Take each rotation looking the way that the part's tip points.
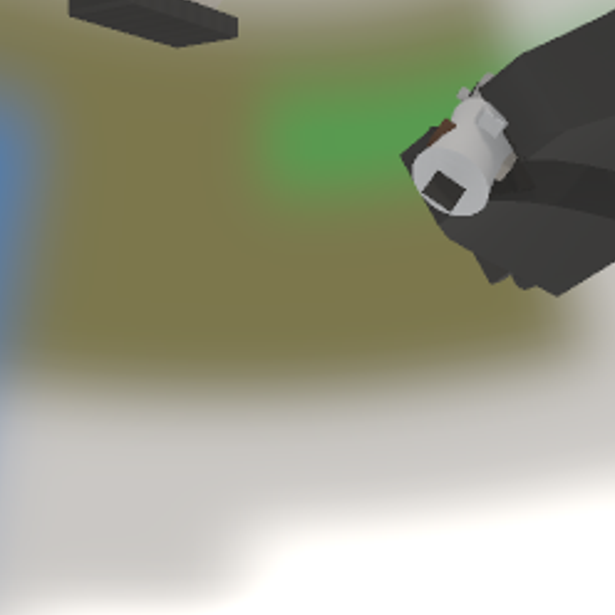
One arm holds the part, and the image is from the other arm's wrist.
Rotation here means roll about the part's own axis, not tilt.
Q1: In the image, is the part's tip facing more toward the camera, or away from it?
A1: toward
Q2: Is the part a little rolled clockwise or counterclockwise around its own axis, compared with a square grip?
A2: clockwise
